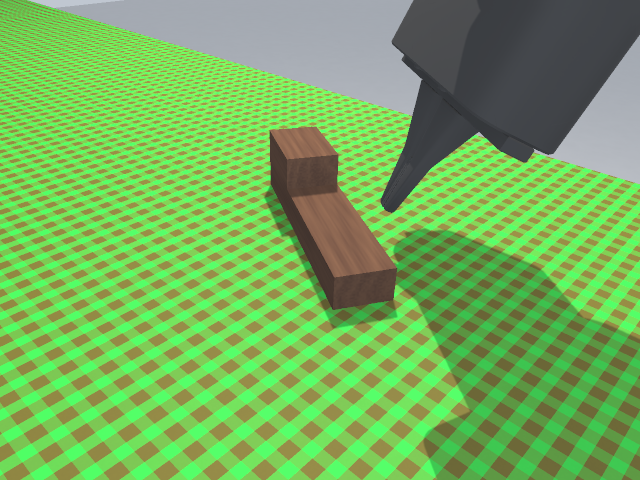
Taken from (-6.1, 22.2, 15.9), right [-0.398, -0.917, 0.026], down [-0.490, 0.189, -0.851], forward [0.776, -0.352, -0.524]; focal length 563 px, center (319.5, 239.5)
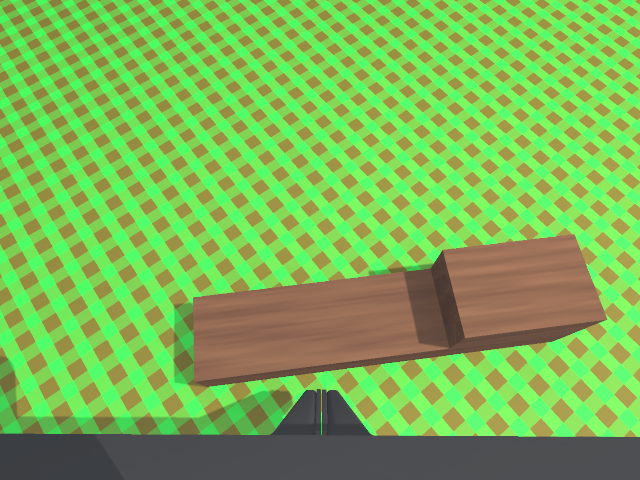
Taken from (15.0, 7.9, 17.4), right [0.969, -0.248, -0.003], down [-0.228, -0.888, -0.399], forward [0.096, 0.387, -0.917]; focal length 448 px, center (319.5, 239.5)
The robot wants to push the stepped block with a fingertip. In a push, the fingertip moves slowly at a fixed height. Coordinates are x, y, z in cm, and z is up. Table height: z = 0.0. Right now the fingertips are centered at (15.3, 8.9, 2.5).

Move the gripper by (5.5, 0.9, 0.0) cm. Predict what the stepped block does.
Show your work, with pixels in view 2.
The push goes from (321, 397) to (476, 327).
In view 2, it goes mostly right.
The center of mass is at (410, 313). Projected to the push's height, it's at (416, 304).
The push's line passes below the center of mass.
Pushing right, below the center of mass, turns it counterclockwise.
Answer: It slides, and turns counterclockwise by about 10° (seen from above).
